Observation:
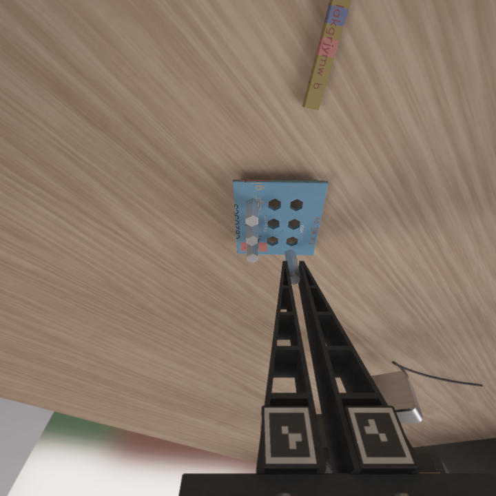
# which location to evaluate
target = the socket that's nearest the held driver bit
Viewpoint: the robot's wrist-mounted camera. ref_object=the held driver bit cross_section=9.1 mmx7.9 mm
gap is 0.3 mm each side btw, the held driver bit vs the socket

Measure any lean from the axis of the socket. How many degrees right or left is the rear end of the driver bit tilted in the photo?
2° right.
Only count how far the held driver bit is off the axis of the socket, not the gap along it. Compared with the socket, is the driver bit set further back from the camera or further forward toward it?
Further back
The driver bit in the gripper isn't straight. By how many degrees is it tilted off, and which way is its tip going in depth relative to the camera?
10°, tip away from the camera
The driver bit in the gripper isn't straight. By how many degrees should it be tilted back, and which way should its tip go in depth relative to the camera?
10°, tip toward the camera
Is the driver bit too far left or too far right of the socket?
left
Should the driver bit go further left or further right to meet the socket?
right
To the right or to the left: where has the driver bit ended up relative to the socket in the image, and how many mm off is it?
To the left, 2.8 mm
